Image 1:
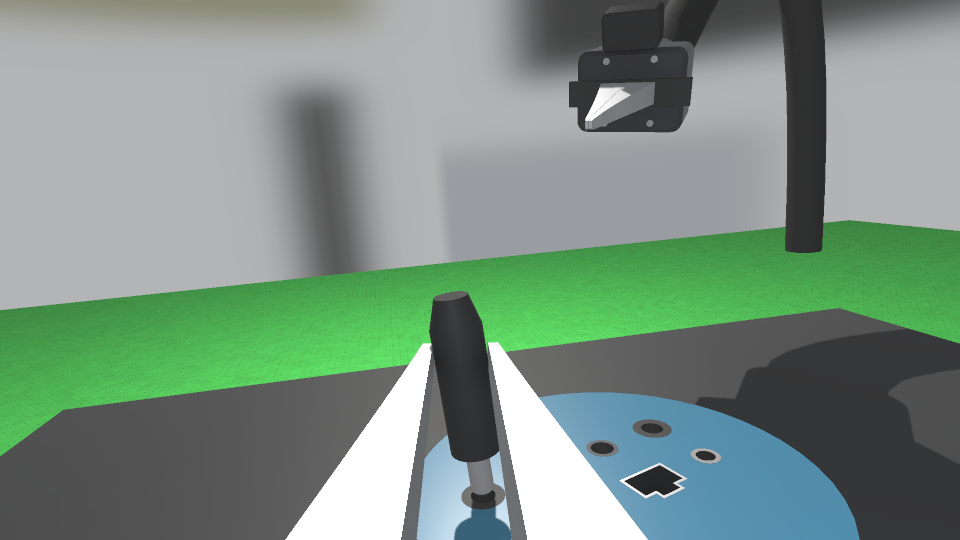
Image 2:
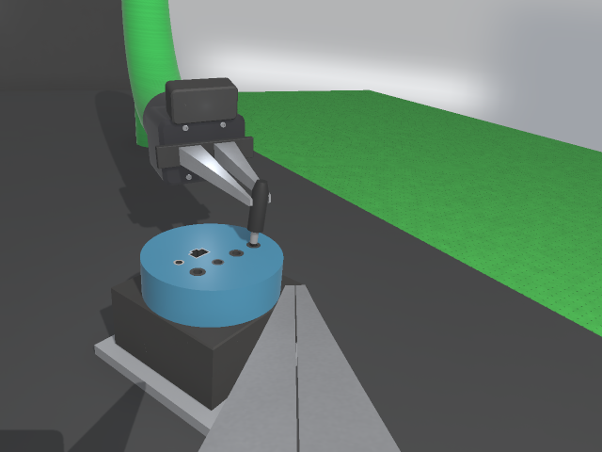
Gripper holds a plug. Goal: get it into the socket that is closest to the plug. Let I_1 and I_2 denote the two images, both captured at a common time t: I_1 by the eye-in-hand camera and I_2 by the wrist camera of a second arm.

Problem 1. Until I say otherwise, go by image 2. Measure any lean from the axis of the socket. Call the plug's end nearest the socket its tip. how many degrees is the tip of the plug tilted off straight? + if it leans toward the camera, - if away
+2°
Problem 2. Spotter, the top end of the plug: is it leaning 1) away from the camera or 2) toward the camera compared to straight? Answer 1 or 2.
1
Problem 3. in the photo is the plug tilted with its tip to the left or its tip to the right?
left
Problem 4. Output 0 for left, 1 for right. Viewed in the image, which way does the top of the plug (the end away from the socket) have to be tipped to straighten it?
0
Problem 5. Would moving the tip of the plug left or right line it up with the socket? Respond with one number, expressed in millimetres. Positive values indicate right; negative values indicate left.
0
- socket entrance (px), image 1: (483, 495)
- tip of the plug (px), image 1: (483, 490)
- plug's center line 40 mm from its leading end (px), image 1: (456, 328)
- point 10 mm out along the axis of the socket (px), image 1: (480, 456)
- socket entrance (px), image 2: (253, 244)
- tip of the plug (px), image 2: (253, 243)
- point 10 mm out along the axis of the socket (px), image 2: (254, 232)
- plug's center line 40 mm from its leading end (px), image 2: (260, 191)
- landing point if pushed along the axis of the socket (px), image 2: (253, 244)
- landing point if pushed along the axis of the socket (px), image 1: (483, 495)
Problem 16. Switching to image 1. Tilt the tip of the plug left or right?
Left
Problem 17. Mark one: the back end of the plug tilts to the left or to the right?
left
